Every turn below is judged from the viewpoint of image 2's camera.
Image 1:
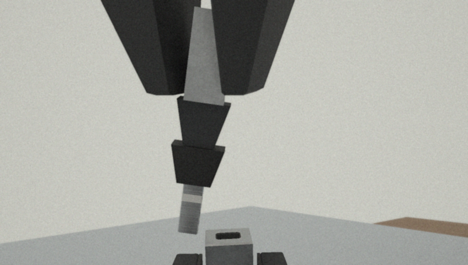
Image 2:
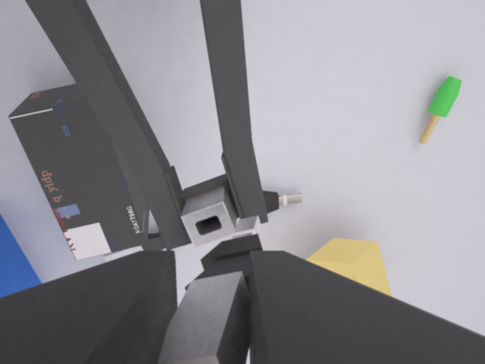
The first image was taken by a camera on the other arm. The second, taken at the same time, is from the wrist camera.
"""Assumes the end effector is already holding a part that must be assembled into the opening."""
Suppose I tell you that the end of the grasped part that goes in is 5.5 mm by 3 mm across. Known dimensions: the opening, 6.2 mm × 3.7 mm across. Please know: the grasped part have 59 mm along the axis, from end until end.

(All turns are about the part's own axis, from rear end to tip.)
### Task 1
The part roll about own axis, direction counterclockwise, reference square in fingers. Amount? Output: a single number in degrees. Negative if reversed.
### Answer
17
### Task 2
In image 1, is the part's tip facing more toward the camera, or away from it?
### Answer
Away
